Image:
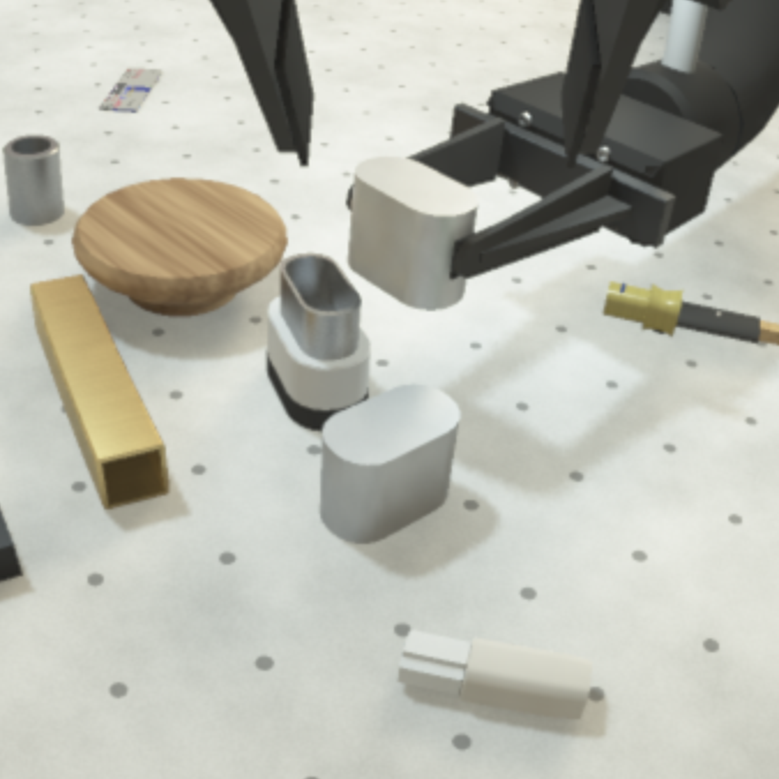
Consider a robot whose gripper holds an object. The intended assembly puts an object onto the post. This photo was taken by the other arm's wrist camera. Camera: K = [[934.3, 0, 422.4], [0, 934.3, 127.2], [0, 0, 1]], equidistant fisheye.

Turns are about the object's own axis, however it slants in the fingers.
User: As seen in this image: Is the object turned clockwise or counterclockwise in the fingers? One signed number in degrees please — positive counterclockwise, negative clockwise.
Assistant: 0
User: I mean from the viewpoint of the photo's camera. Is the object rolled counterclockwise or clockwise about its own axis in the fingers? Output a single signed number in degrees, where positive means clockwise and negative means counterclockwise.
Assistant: 0
